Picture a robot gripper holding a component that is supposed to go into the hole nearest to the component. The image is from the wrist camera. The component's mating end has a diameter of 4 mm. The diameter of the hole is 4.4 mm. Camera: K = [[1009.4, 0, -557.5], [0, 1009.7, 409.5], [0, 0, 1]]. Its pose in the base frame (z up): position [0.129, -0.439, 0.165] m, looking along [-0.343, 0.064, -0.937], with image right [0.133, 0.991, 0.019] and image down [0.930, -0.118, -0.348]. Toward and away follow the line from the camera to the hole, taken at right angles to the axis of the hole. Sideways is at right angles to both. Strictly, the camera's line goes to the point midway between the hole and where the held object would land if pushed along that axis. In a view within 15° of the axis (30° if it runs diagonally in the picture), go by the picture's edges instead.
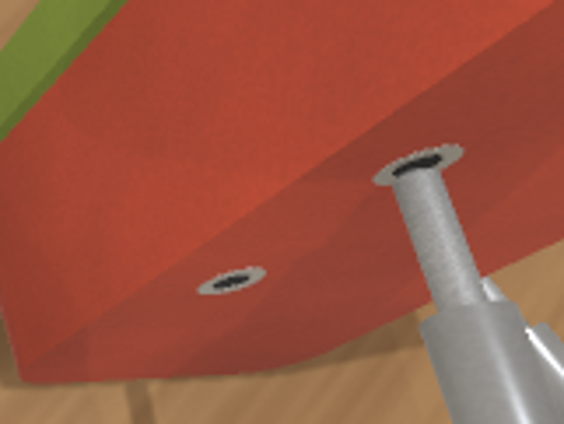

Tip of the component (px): (413, 174)
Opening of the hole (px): (417, 165)
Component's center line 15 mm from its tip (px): (457, 292)
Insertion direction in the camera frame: [-0.06, -0.94, 0.35]
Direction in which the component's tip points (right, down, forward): [0.04, -0.93, 0.37]
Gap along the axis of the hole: 1 mm
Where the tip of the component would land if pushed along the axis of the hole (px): (409, 165)
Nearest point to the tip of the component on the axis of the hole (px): (421, 174)
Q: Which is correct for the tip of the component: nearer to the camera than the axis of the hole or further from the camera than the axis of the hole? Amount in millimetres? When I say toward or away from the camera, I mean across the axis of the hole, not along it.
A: 1 mm nearer
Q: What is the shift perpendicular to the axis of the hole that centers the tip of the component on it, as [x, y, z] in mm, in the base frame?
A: [0.1, 1.0, -0.1]
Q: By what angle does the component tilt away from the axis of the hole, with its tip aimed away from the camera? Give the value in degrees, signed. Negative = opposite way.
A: 5
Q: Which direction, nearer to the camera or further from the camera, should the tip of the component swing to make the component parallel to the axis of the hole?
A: Nearer
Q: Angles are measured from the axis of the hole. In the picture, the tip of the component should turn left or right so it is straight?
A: left
